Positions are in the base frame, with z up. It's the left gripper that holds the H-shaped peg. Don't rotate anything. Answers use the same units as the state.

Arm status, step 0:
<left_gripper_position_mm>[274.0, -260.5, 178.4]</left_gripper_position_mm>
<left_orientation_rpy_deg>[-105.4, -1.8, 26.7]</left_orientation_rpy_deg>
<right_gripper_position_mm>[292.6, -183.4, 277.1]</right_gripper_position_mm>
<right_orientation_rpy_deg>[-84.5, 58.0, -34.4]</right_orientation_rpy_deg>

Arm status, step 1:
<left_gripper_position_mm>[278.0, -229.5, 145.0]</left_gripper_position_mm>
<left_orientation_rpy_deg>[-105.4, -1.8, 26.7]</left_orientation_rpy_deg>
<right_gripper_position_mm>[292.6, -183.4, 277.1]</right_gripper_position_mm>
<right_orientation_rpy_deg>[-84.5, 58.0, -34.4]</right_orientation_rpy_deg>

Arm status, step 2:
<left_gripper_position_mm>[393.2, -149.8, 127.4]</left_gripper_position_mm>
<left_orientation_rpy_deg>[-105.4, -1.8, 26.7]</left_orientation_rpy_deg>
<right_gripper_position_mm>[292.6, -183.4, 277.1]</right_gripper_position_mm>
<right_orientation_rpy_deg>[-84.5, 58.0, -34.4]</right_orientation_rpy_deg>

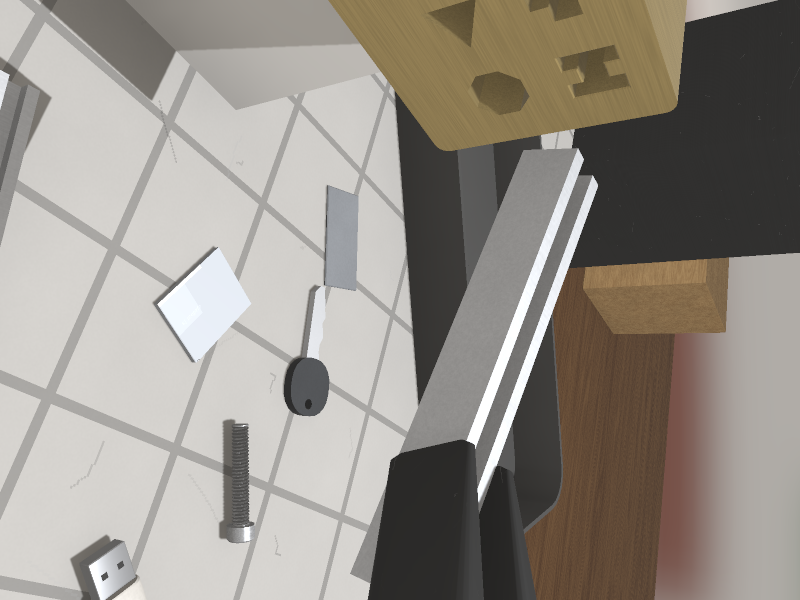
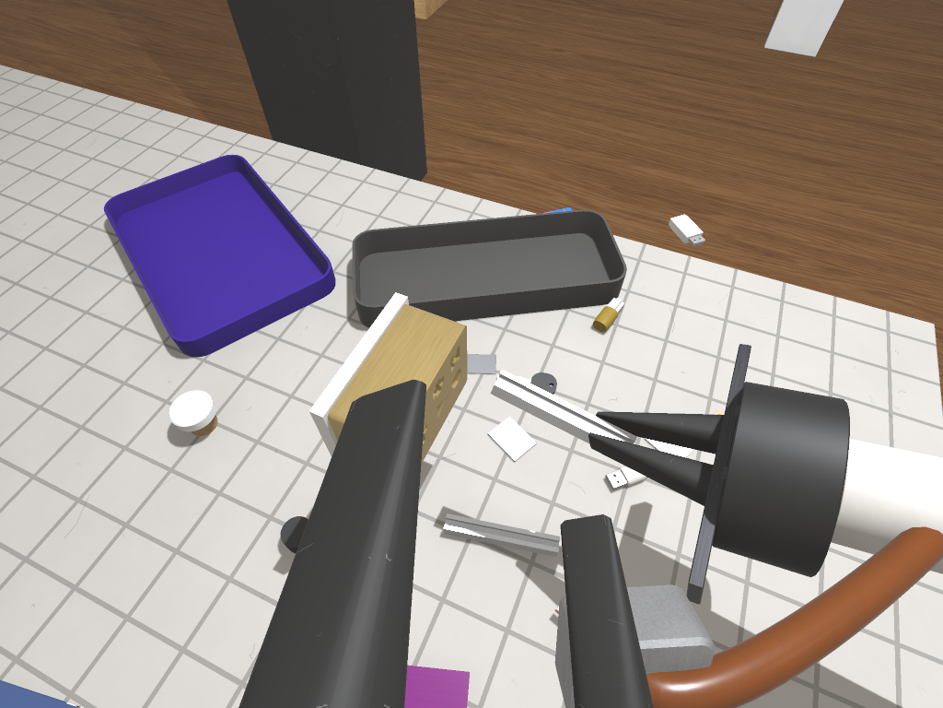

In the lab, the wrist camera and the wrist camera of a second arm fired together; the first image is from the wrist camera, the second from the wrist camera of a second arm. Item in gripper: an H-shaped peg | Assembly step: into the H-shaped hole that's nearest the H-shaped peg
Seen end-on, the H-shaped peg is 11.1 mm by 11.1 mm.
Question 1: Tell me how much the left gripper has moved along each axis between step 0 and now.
[119.2, 110.7, -51.0]
